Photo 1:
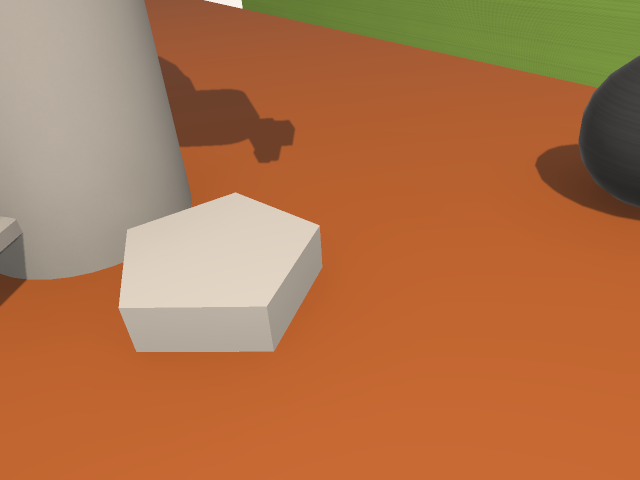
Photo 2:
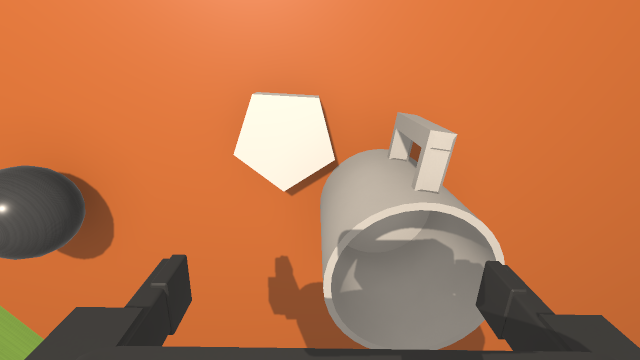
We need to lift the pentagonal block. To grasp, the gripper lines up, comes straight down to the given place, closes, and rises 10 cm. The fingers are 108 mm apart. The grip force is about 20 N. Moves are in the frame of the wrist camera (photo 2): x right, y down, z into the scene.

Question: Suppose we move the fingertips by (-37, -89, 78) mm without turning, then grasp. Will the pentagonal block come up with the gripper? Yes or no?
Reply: Yes

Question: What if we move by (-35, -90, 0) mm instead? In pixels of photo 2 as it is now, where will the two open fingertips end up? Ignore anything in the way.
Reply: (93, 34) and (385, 44)
